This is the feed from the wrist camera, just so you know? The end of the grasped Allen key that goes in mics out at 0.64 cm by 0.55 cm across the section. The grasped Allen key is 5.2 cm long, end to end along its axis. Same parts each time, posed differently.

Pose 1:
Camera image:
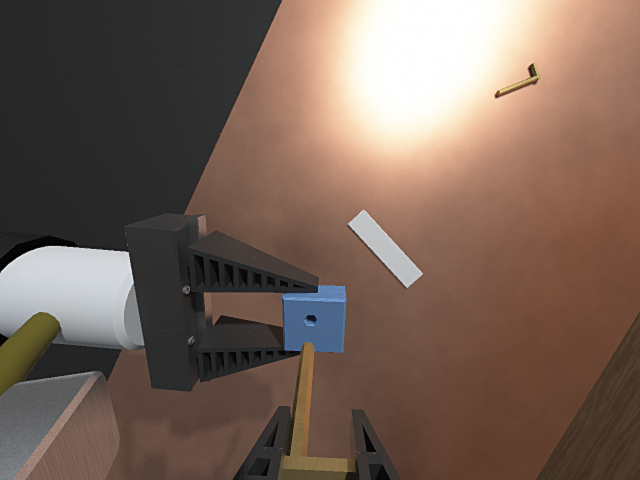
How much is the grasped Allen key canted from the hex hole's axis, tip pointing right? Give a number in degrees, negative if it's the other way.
0.0

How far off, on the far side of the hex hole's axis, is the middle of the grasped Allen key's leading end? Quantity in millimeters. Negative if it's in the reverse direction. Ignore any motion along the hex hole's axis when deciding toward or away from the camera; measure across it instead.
0

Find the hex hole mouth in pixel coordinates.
[310, 320]

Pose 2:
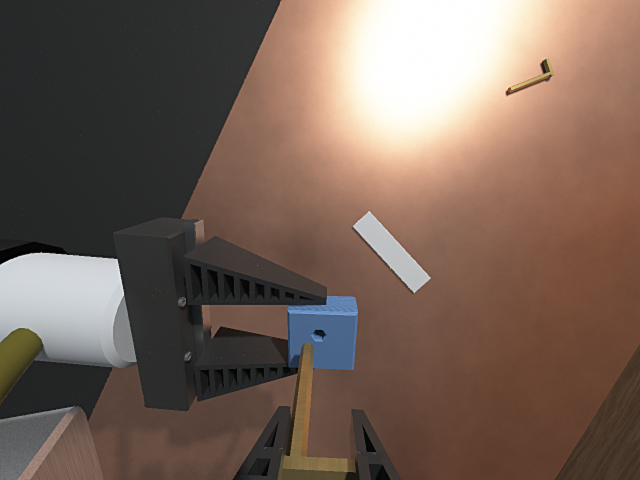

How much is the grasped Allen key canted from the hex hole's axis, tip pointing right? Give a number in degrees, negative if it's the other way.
0.0

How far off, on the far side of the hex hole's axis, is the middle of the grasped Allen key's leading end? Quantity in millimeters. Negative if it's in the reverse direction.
0

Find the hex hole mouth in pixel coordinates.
[318, 335]

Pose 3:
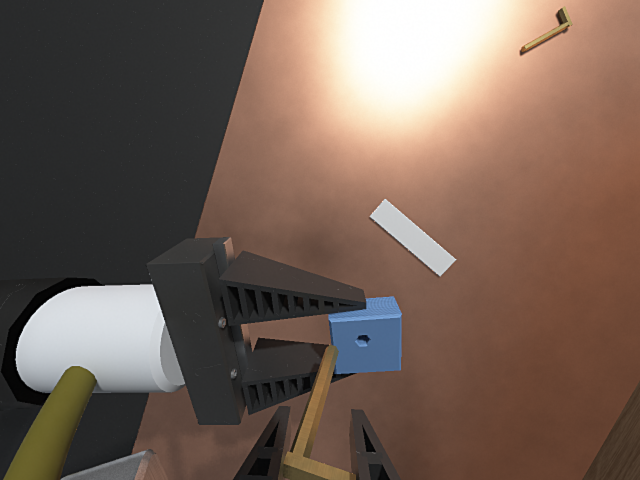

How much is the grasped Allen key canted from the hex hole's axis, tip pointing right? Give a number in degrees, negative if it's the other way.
13.3

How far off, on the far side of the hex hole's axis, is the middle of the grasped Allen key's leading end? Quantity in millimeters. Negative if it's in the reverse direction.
-2

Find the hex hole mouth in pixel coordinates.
[363, 340]
